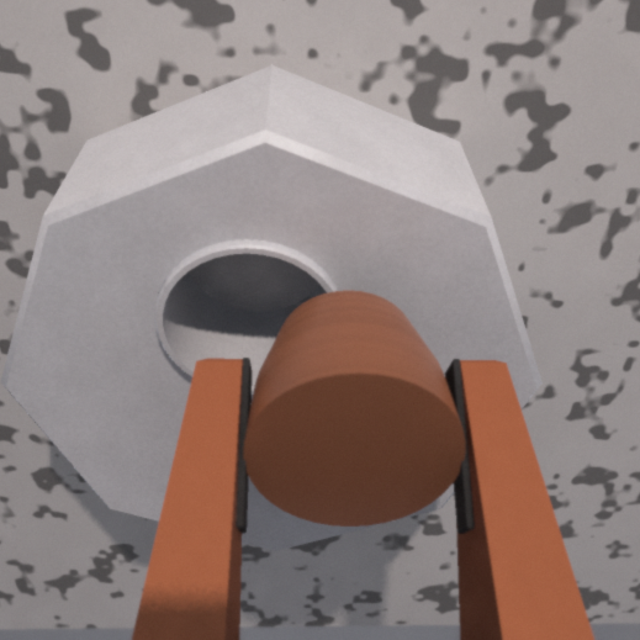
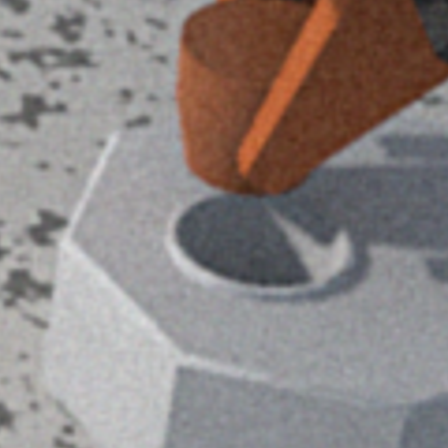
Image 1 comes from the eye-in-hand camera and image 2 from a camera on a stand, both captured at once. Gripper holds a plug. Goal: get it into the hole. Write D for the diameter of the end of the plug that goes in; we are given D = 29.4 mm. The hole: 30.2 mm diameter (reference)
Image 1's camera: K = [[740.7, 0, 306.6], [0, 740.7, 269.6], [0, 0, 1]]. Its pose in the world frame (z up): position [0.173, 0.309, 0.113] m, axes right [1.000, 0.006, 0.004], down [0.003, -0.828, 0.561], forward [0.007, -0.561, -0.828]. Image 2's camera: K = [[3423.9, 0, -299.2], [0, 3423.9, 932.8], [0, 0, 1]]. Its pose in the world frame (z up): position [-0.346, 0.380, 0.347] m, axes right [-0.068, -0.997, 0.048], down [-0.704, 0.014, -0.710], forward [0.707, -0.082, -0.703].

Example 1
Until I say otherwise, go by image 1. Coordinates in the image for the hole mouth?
[249, 326]

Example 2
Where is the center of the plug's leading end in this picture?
[346, 345]

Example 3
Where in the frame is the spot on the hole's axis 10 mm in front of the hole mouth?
[246, 364]

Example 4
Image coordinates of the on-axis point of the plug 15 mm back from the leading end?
[350, 410]

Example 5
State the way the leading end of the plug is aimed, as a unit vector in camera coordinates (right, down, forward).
[0.00, -0.56, 0.83]

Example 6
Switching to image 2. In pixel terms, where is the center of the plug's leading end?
[247, 161]

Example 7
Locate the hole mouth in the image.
[260, 239]

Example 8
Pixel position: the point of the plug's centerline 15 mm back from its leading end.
[260, 88]

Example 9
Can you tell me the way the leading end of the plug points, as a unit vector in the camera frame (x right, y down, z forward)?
[-0.05, 0.71, 0.70]

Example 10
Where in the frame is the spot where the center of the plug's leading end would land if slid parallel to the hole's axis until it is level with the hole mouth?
[242, 188]

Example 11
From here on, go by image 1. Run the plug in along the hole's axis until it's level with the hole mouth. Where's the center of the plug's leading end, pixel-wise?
[344, 325]

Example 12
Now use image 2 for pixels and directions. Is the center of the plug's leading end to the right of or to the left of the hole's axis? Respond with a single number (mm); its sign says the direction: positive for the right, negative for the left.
-5

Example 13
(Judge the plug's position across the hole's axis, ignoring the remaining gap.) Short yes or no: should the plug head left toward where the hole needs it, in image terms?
No

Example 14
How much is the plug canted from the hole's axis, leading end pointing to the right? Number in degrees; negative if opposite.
0

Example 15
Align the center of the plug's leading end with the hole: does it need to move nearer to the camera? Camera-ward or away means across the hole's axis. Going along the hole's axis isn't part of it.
yes

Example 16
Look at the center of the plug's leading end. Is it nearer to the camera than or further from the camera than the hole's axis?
further

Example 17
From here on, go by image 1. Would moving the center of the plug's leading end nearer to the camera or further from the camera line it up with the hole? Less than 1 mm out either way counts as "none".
none
